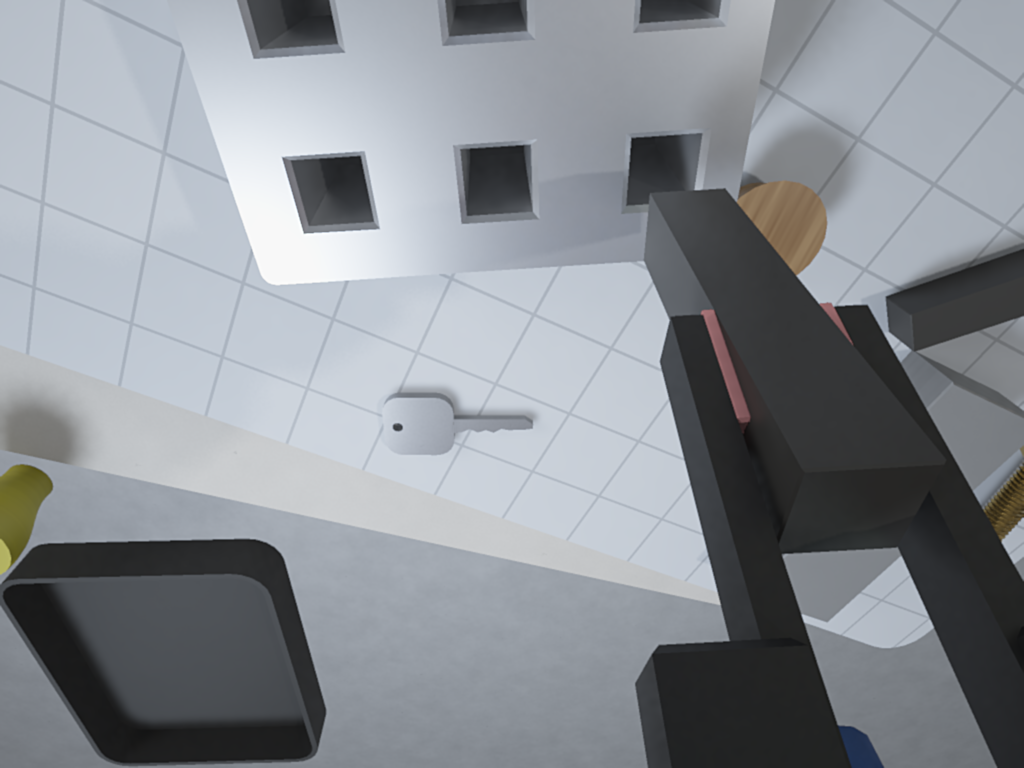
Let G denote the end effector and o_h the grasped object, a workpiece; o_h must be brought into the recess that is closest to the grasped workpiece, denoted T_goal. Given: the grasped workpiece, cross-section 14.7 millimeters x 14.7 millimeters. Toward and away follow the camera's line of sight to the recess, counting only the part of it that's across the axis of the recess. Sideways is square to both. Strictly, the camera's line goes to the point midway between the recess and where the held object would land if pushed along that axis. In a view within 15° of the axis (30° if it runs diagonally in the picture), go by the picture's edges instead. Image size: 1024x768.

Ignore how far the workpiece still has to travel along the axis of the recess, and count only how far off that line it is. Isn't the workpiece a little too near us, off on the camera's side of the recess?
No
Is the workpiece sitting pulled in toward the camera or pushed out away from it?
Pushed out away from the camera, 4 mm.
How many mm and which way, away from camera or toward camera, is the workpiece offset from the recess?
4 mm away from the camera.
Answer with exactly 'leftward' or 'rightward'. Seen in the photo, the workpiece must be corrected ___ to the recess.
rightward
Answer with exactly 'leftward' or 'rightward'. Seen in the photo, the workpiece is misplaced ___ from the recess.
leftward
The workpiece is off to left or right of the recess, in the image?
Left
